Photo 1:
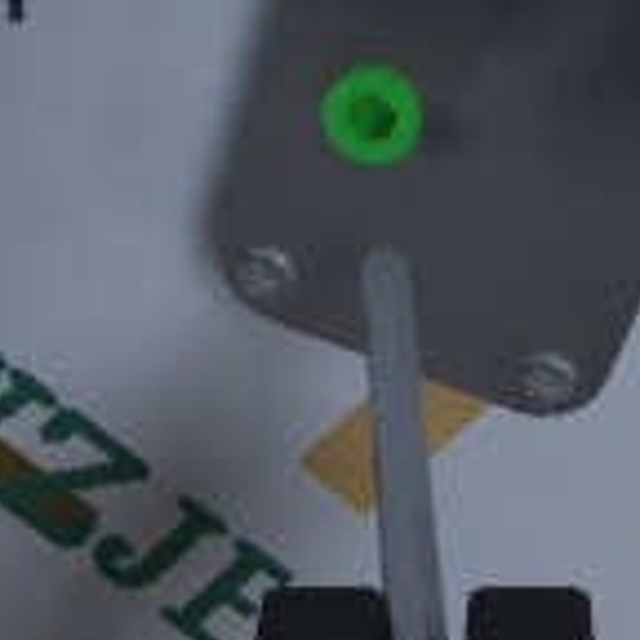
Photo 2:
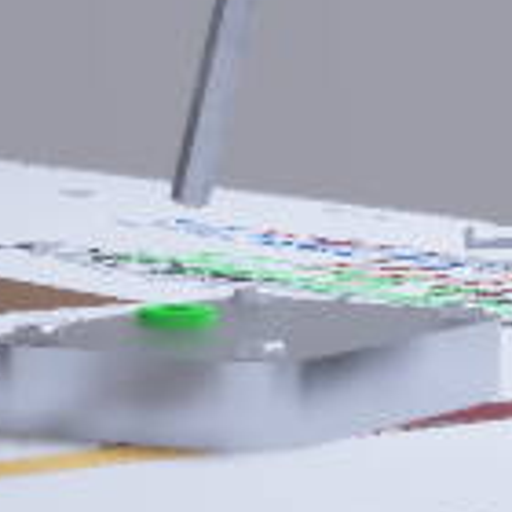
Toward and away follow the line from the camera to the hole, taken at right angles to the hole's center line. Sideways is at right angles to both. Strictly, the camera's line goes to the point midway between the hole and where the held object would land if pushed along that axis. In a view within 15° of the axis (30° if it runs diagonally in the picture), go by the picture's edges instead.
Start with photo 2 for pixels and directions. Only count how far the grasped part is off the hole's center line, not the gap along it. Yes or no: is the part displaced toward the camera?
Yes
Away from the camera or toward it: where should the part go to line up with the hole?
Away from it
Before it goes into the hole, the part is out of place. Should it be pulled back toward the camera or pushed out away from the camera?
Pushed out
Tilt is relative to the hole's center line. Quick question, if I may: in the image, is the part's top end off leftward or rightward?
It is off 11° rightward.
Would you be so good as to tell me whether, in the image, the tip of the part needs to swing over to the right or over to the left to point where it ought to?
It needs to swing 11° over to the right.
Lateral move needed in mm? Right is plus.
-1.1 mm
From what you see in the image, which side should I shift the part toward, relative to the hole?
The left
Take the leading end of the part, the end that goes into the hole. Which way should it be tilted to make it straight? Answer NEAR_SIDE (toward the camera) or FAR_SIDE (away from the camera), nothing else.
NEAR_SIDE
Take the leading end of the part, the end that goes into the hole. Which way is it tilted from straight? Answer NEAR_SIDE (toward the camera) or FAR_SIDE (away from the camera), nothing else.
FAR_SIDE
